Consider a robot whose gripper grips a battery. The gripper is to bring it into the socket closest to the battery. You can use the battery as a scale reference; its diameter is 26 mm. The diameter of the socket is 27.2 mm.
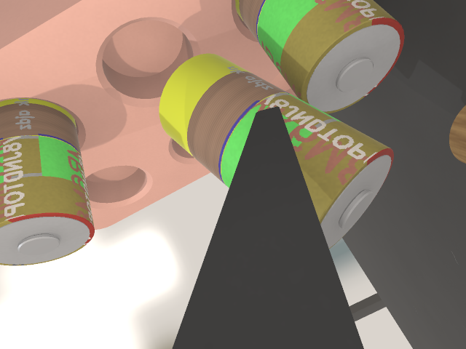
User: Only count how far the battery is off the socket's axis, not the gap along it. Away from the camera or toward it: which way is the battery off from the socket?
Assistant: away

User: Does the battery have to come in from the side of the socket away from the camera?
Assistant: Yes

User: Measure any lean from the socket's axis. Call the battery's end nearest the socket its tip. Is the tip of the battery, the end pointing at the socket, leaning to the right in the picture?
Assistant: No

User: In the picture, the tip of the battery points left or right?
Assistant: left

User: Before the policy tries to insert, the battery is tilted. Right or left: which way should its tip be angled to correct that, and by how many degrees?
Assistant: Right, 21 degrees

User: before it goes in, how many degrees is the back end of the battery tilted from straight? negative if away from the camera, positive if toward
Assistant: +6°

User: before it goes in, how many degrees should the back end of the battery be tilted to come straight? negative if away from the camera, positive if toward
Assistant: -6°

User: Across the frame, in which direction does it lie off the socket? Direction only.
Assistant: right
